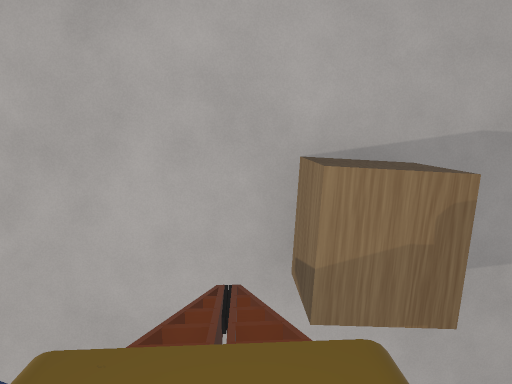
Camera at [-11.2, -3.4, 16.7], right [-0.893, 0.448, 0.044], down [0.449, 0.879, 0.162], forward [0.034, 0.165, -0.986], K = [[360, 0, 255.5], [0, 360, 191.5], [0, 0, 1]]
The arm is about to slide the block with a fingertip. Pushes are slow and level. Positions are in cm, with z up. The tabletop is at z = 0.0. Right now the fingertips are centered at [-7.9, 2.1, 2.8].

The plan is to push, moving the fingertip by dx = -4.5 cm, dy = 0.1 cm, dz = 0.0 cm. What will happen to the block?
It slides along with almost no turn.
